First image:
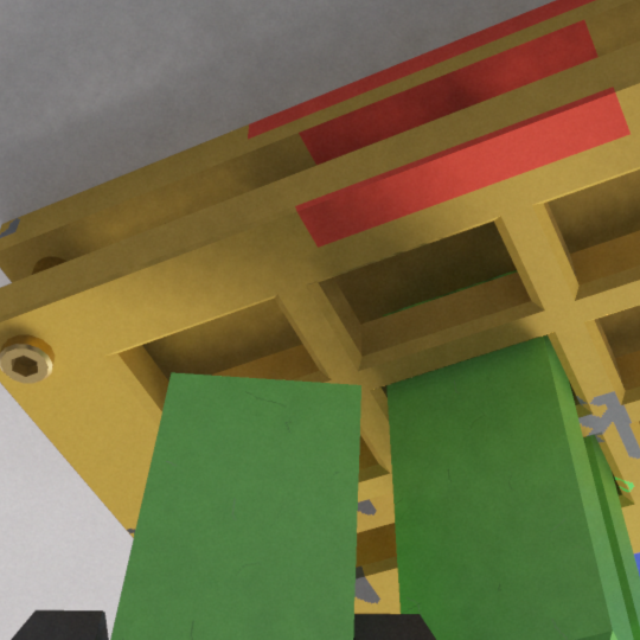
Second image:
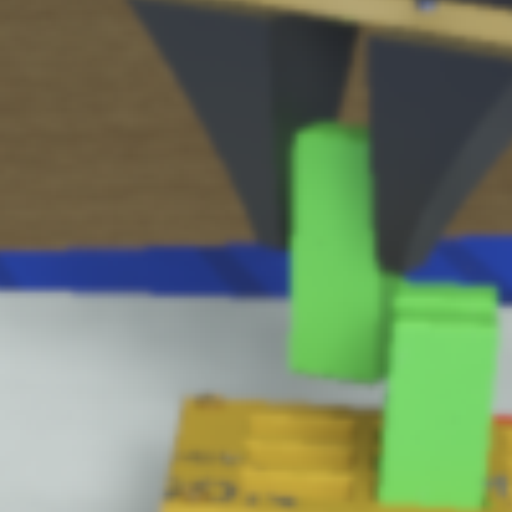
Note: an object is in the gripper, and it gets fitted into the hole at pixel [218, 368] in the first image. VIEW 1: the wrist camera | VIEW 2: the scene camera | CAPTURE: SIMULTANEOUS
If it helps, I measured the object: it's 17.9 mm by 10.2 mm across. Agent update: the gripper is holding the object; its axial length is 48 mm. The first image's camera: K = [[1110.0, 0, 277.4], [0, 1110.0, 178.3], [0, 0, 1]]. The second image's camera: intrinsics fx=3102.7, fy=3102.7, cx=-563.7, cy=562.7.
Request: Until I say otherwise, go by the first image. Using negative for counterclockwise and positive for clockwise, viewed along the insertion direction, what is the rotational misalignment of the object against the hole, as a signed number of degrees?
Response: +27°
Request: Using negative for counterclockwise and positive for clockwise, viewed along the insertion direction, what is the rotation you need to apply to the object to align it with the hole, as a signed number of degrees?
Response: -27°
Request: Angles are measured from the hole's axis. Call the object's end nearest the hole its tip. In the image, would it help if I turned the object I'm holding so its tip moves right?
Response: No
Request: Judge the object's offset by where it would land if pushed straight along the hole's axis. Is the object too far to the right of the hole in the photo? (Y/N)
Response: Y
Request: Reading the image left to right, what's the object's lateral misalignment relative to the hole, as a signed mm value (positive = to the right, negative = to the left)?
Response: +5 mm
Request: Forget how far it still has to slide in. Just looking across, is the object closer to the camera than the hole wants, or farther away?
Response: closer
